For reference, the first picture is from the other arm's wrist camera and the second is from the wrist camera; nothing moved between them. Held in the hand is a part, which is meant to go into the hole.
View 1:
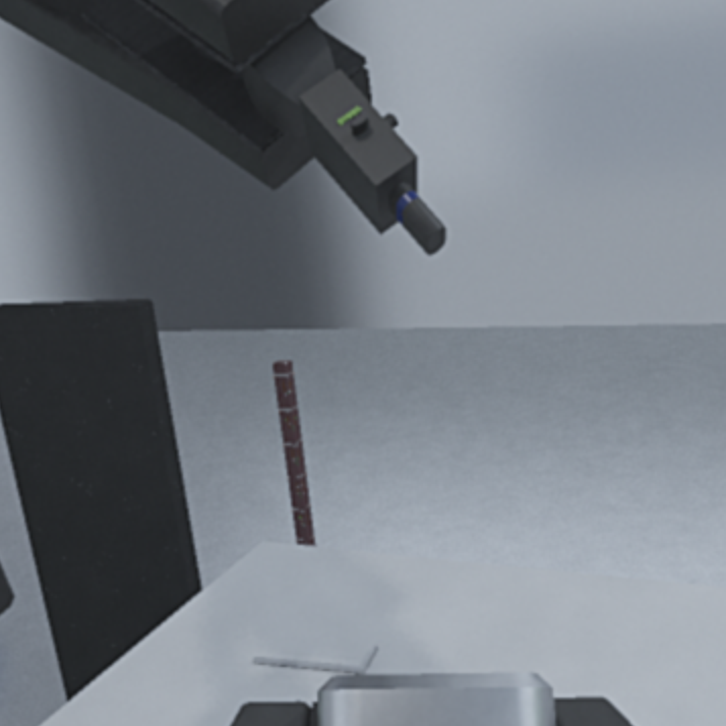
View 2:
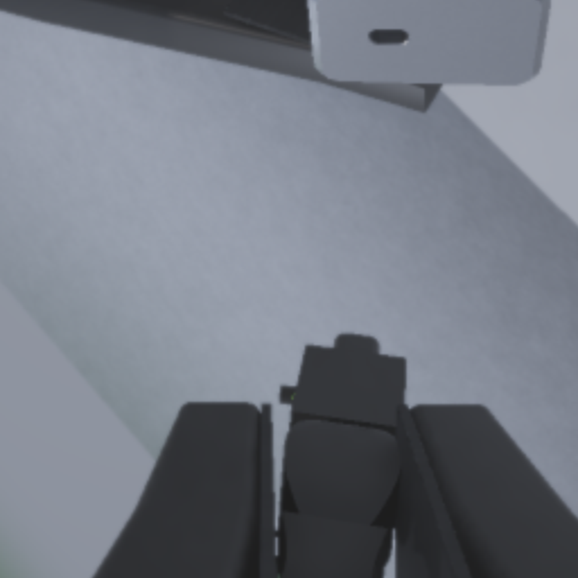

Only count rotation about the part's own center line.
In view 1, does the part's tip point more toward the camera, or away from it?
toward
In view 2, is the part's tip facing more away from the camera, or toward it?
away
